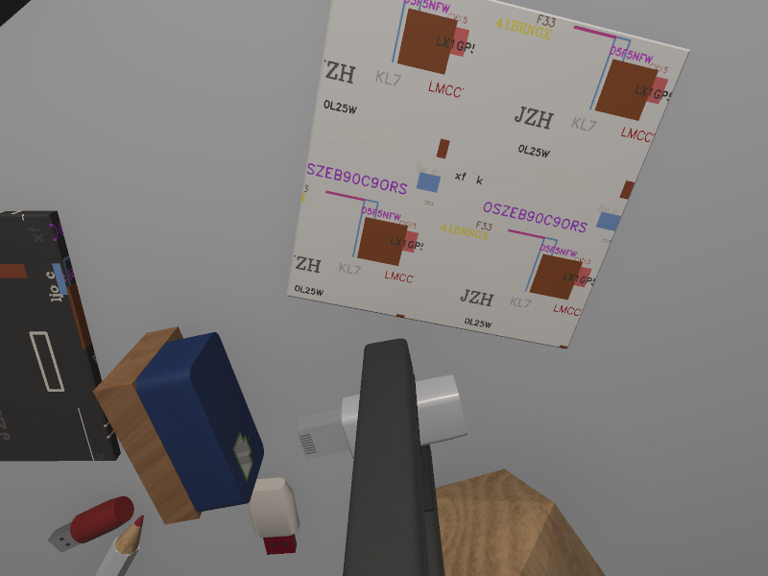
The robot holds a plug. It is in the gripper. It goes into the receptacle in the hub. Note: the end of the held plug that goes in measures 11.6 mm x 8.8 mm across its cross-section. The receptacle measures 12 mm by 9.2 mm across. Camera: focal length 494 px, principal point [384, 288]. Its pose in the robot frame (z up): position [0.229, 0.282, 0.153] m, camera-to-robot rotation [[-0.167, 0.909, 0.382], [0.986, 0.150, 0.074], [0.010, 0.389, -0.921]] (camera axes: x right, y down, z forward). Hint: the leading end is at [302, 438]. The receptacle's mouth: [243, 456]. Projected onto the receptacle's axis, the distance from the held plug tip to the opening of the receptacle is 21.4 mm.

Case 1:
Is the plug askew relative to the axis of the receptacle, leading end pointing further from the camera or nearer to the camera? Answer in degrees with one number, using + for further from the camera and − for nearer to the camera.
-1
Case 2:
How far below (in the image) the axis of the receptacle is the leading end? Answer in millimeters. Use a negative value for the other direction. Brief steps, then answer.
Leading end at [302, 438], receptacle at [243, 456]
Gap along the axis ≈ 21.4 mm
Pushed straight in, it lands at [239, 450]
Its miss has a component of 6.4 px toward the top of the picture
Scale that way ≈ 3.18 px/mm
Offset = 6.4 / 3.18 = 2.0 mm
Final answer: -2.0
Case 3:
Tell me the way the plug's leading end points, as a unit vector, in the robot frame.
[0.39, -0.92, 0.03]
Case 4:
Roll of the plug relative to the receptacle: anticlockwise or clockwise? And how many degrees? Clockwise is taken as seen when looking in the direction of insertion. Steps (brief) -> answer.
Across its leading end, its midline runs from [297, 424] to [307, 452]
Matched to the receptacle, that would run from [297, 424] to [307, 452]
So it's rolled about 0°
Final answer: 0°
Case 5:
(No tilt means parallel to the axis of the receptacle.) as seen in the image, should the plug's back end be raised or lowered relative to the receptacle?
it should be lowered.
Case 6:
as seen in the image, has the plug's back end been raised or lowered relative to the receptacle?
it's been raised.
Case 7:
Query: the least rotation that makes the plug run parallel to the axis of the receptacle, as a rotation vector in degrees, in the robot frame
[1, 1, -1]
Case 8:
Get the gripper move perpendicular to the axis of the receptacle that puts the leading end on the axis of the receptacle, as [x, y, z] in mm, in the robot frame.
[3.1, 1.3, -1.0]
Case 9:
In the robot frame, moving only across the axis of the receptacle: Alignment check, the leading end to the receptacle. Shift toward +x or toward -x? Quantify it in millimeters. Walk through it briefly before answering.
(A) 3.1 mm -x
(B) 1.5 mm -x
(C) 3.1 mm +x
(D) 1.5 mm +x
Move toward the bottom of the picture ≈ 2.0 mm, along [0.73, 0.30, 0.62]
Move further from the camera ≈ 2.8 mm, along [0.57, 0.23, -0.79]
x: 2.0 × 0.73 + 2.8 × 0.57 = 3.1 mm
Final answer: C
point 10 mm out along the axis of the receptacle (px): [272, 451]
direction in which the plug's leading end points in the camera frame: [-0.97, 0.23, 0.06]
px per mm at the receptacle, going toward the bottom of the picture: 3.2
